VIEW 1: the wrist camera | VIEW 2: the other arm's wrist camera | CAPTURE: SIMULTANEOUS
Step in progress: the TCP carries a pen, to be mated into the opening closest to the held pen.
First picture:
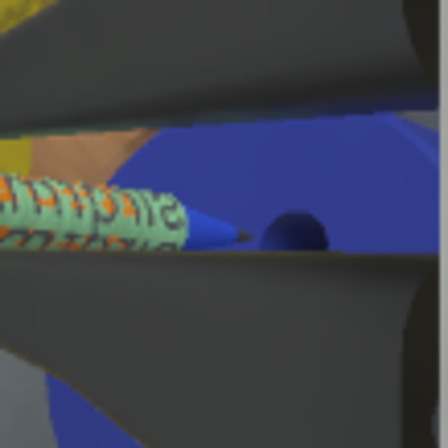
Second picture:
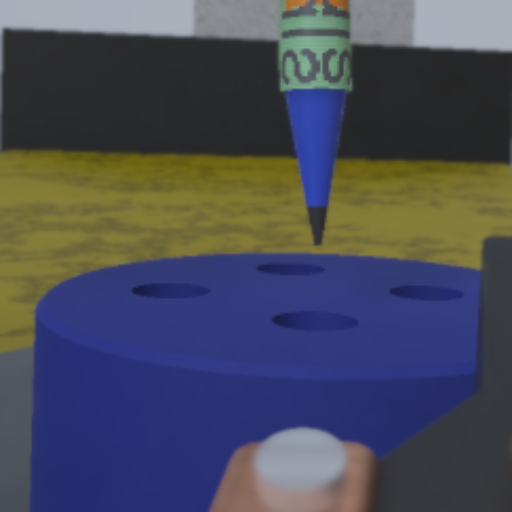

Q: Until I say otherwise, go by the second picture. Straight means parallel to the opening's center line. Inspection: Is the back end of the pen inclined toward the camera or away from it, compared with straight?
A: The back end is inclined 5° away from the camera.

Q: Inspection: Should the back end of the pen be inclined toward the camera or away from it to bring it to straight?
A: The back end should be inclined 5° toward the camera.

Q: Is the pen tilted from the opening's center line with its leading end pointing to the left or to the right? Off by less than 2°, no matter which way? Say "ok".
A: Right

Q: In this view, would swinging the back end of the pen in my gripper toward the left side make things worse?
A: Yes
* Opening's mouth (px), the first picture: (292, 248)
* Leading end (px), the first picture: (250, 237)
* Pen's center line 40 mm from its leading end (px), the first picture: (72, 219)
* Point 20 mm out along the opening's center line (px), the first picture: (213, 226)
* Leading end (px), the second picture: (317, 244)
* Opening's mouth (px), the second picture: (315, 320)
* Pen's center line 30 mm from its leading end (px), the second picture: (315, 34)
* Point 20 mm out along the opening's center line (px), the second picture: (320, 180)
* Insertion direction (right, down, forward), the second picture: [-0.04, 1.00, 0.03]
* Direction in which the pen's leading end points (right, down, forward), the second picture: [0.02, 1.00, -0.06]
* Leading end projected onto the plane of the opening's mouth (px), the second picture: (315, 320)
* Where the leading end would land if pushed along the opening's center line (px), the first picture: (292, 248)
